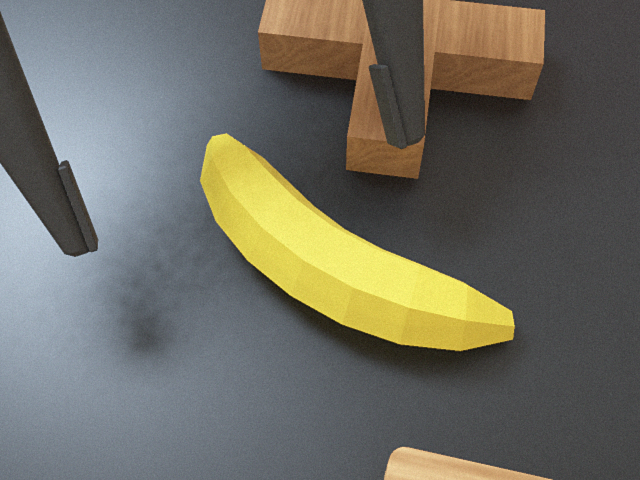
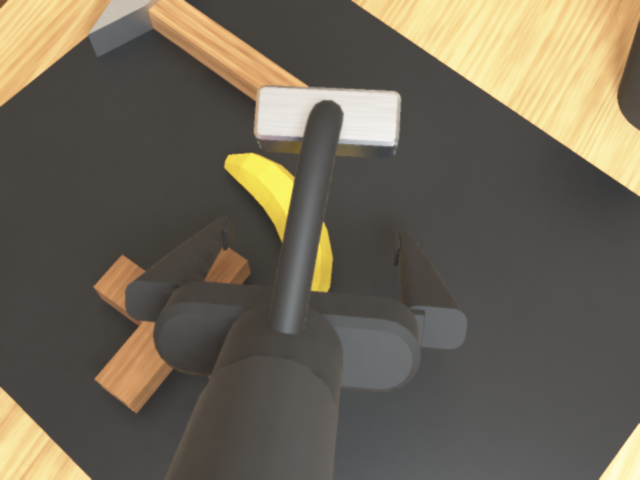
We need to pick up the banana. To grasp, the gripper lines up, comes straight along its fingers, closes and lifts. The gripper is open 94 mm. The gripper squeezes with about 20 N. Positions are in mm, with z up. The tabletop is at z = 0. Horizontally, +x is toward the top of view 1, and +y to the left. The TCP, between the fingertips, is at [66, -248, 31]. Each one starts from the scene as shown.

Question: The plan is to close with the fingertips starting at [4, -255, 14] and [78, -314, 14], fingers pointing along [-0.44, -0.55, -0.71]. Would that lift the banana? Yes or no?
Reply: Yes

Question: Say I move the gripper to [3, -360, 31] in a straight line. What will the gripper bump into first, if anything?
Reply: Nothing

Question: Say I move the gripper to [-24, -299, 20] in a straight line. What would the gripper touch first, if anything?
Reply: Nothing
